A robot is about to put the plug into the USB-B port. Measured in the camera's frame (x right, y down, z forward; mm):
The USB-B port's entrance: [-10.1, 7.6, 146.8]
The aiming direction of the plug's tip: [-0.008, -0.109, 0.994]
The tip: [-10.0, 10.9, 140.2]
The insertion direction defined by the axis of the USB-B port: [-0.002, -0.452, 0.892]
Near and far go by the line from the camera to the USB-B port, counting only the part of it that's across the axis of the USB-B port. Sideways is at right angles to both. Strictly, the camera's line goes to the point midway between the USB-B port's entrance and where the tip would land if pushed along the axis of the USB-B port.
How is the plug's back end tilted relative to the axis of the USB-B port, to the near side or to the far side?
near side
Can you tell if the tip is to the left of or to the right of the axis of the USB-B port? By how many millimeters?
0.0 mm
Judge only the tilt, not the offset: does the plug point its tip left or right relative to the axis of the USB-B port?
right
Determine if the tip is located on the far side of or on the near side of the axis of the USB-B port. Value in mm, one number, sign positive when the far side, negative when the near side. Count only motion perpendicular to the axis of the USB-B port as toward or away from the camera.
-0.1
